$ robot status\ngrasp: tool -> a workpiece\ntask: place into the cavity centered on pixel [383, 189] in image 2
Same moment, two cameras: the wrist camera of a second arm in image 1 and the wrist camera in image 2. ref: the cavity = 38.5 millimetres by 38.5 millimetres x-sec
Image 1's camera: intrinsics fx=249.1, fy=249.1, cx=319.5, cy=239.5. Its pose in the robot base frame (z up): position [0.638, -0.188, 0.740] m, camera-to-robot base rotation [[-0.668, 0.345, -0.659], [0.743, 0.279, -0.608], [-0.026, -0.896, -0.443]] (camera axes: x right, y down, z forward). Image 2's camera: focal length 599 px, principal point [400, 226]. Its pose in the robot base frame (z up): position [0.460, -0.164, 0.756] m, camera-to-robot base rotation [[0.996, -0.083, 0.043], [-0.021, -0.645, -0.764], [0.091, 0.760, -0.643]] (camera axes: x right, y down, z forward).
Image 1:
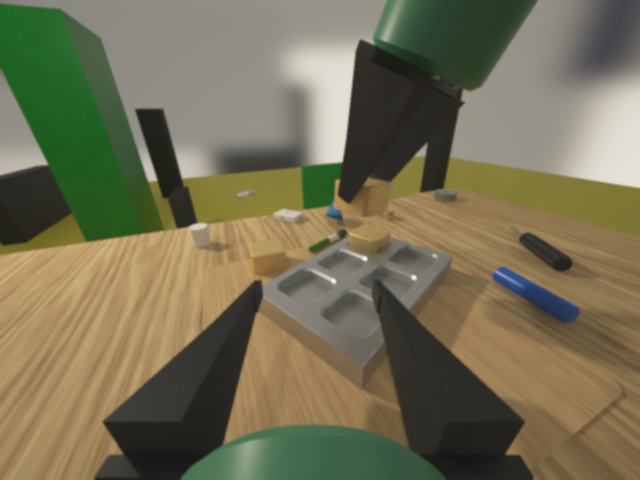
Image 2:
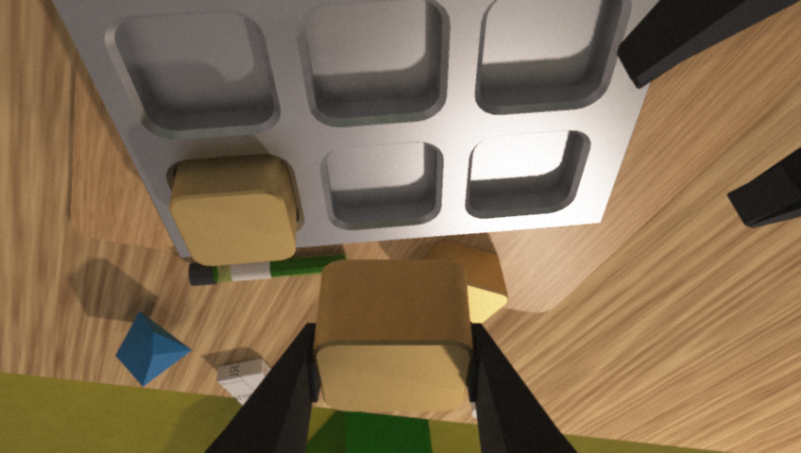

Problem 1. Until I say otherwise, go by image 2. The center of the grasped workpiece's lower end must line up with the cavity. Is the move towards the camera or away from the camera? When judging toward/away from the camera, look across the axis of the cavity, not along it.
away
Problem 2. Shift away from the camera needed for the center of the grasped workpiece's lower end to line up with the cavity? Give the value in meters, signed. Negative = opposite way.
0.0186
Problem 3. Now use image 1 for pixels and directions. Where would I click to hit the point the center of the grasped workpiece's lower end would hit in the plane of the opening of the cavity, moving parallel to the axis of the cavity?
[357, 267]
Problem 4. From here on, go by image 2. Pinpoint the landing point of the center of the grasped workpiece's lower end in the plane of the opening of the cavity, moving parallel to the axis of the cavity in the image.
[379, 150]
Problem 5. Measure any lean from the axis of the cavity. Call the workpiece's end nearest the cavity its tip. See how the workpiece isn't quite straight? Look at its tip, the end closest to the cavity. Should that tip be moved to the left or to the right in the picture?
Left
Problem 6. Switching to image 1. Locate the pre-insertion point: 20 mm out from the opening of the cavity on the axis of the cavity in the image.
[342, 243]
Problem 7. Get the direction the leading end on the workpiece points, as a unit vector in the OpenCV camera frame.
[-0.04, 0.92, 0.39]
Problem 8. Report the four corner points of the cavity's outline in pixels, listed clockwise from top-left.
[315, 262], [338, 248], [368, 259], [346, 276]
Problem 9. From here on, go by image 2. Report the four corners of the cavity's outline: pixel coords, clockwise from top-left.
[322, 153], [438, 144], [436, 220], [335, 228]
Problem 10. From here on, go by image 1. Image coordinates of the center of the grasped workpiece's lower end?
[360, 209]
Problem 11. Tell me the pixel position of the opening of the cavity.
[342, 260]
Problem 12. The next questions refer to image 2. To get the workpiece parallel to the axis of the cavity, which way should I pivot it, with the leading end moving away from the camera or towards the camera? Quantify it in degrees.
1 degree towards
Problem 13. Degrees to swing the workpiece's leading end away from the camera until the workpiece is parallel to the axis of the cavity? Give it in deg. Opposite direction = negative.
-1
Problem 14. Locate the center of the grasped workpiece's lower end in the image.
[394, 299]
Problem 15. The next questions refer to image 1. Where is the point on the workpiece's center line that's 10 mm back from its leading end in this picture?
[361, 197]
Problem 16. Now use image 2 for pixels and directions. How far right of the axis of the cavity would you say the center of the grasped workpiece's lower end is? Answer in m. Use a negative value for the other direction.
-0.0001
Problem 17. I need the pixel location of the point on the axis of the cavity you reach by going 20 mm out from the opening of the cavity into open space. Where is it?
[387, 232]
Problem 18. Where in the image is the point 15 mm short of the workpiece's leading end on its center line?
[393, 348]
